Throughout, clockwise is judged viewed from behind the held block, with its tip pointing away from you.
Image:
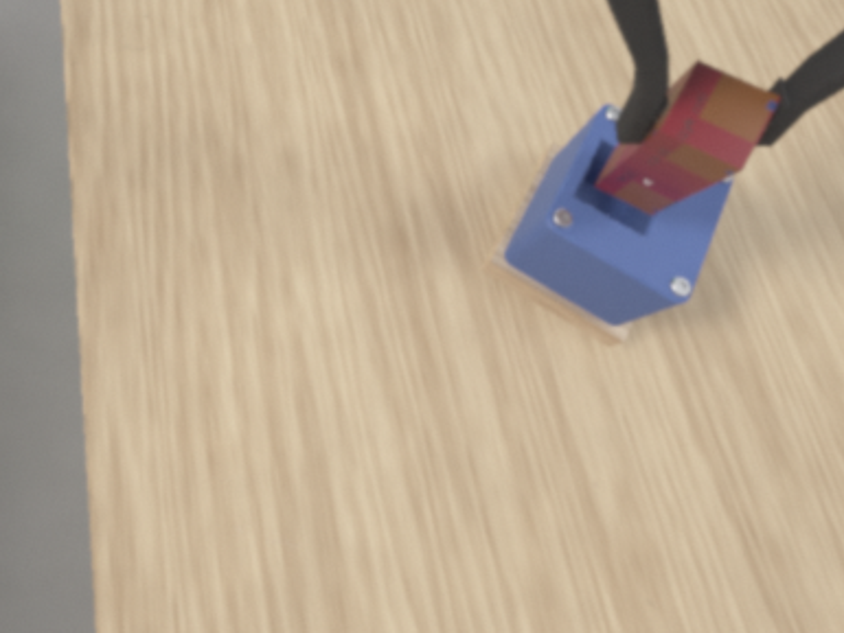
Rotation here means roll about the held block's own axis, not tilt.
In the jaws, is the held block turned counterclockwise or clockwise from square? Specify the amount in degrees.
clockwise, 28.2°
